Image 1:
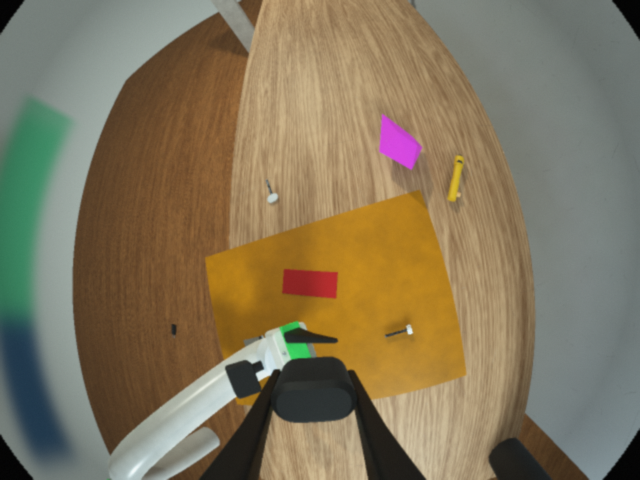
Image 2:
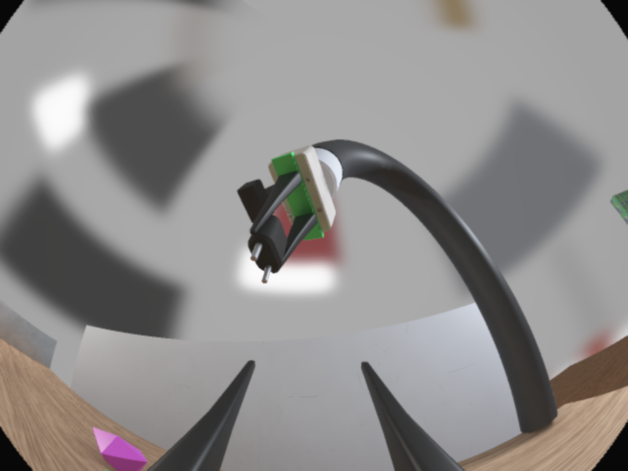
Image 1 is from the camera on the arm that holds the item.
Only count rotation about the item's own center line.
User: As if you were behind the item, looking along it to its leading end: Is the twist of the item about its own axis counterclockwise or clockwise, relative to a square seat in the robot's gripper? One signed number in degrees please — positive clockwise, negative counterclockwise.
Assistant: -5
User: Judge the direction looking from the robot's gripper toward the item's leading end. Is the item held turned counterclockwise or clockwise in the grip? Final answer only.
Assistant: counterclockwise
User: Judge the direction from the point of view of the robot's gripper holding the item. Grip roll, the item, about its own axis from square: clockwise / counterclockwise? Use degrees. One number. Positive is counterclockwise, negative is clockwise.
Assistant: 5
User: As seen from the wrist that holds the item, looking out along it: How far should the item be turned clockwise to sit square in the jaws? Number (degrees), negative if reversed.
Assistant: 5
